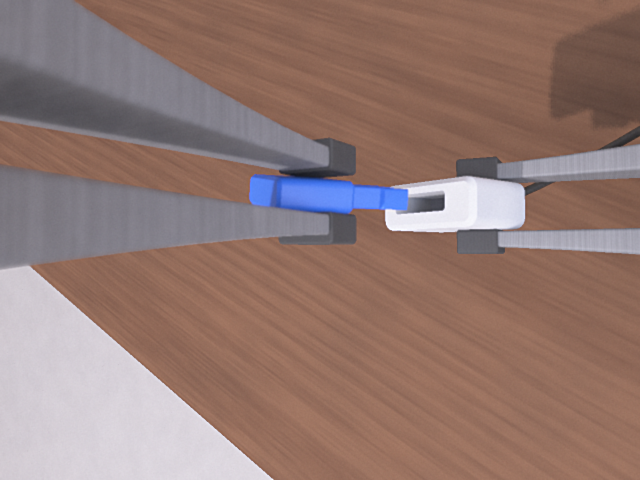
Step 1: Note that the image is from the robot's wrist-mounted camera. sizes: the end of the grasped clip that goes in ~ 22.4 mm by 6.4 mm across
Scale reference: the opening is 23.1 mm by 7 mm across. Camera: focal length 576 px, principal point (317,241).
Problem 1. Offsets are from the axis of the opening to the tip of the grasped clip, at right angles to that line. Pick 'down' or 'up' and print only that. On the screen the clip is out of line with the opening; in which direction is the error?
up
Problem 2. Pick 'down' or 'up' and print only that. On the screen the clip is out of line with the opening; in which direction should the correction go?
down
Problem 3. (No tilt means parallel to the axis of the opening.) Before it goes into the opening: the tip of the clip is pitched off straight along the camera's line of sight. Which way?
Toward the lens
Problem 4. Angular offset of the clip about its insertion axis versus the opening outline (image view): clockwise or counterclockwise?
clockwise
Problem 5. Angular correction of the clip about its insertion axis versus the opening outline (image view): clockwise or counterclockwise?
counterclockwise
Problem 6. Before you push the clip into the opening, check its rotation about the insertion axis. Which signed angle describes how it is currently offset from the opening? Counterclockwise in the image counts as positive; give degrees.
-10°
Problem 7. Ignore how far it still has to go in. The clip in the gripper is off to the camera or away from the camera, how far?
To the camera, 8.5 mm.
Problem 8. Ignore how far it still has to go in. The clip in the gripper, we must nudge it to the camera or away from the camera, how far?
Away from the camera, 8.5 mm.
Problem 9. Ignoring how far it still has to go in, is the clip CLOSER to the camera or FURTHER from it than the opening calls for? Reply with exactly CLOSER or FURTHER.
CLOSER
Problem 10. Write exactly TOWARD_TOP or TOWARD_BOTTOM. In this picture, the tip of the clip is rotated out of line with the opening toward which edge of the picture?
TOWARD_TOP
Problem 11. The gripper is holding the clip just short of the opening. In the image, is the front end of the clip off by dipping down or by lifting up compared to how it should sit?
up
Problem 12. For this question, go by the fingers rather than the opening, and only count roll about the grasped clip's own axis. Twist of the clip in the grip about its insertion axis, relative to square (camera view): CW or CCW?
CW
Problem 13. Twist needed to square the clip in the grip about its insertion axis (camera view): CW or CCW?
CCW
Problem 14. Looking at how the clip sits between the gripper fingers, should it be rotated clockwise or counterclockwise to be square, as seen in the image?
Counterclockwise
